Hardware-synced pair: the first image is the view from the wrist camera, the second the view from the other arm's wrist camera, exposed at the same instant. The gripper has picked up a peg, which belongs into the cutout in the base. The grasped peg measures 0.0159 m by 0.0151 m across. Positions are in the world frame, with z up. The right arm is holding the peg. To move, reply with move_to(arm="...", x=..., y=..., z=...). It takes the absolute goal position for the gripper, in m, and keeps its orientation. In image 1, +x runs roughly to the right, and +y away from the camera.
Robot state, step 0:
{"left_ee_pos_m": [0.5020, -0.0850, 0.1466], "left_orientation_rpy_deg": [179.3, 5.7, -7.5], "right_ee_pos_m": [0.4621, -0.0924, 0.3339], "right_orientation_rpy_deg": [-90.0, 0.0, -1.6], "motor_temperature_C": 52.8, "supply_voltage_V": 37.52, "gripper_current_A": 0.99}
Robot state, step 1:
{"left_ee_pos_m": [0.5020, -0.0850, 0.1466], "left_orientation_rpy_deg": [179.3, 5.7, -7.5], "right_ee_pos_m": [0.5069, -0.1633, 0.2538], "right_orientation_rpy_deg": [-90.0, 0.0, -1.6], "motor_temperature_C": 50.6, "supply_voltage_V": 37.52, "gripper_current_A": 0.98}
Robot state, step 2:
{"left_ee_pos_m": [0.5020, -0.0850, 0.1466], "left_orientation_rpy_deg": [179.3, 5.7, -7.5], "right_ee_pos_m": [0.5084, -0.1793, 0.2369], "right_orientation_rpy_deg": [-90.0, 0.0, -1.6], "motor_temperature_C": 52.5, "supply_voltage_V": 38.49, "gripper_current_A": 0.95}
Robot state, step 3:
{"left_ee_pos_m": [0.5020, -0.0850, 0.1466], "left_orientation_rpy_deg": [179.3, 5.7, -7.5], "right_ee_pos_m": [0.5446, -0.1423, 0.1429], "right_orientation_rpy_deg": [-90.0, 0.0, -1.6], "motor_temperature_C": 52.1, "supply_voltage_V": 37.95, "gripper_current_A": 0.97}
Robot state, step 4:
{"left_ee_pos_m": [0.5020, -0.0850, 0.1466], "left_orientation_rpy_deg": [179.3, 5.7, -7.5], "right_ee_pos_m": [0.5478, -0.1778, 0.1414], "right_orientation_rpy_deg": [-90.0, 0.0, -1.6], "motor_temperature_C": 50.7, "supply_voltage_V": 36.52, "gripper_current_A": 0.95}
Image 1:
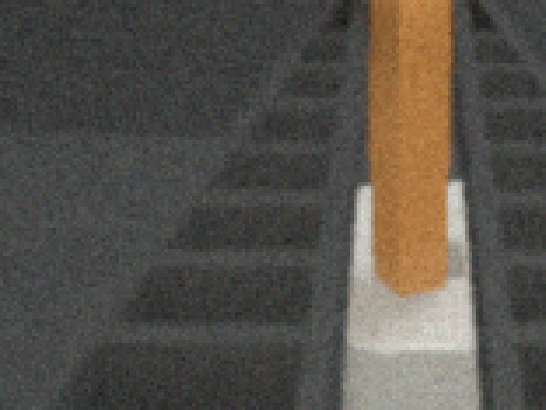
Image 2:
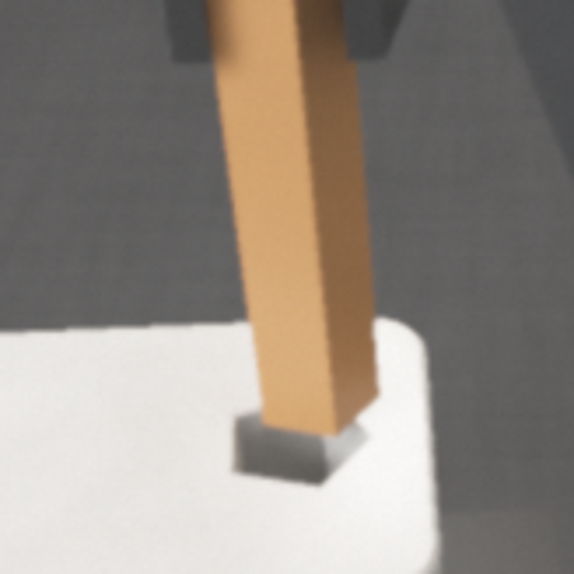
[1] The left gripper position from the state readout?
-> [0.5020, -0.0850, 0.1466]
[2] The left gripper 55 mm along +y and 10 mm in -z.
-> move_to(arm="left", x=0.5020, y=-0.0300, z=0.1366)
